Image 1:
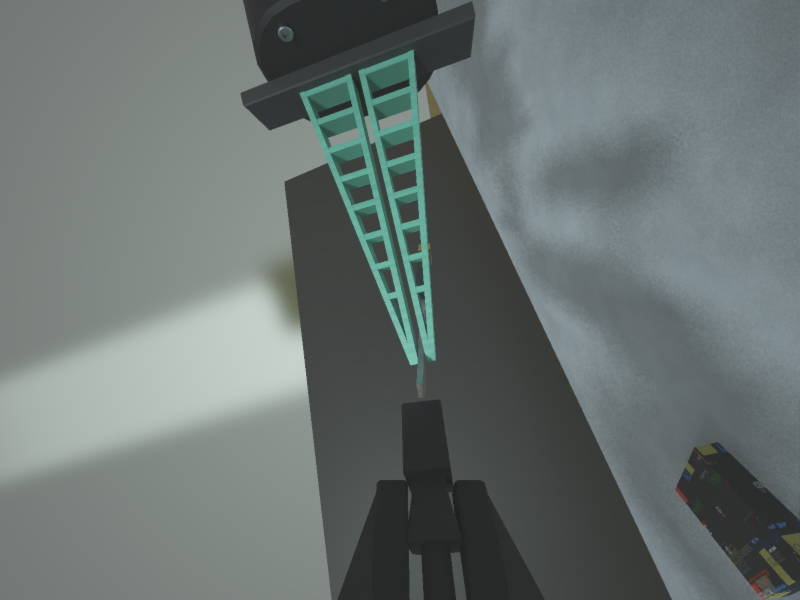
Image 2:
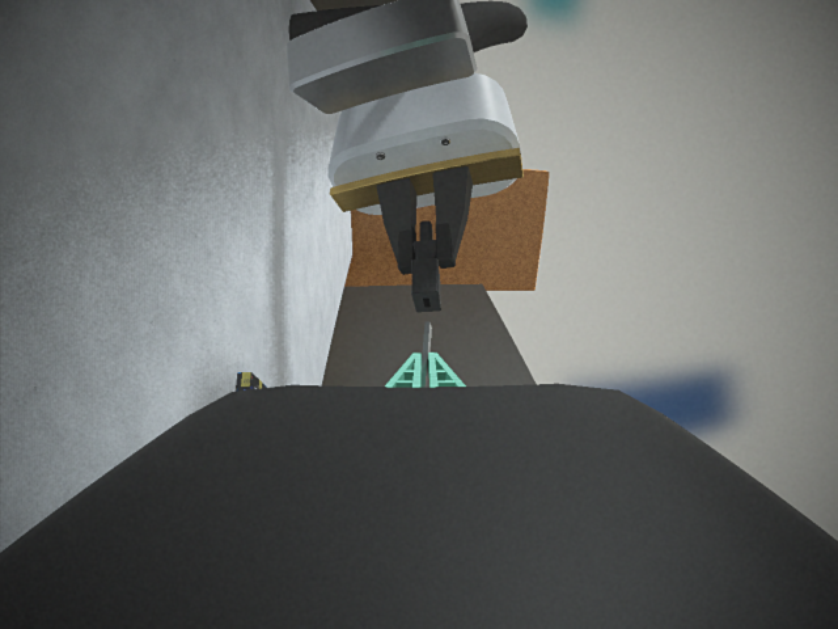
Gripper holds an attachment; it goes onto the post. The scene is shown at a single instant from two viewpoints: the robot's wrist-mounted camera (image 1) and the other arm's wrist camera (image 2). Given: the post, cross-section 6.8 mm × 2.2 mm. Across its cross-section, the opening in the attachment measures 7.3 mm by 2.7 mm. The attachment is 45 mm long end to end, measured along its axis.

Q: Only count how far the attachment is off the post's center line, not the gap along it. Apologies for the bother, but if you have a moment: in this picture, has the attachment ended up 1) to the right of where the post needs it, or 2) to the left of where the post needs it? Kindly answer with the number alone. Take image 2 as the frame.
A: 2
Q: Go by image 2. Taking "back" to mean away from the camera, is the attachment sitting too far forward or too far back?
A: too far forward
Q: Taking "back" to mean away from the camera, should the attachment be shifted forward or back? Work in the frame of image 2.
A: back
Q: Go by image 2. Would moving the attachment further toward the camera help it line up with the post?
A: No
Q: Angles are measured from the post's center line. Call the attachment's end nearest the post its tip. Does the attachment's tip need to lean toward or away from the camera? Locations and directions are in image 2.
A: It needs to lean away from the camera.
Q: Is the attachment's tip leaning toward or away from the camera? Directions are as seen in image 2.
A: It's leaning toward the camera.
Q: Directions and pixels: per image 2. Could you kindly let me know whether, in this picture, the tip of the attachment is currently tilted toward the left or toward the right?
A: The tip is tilted toward the right.
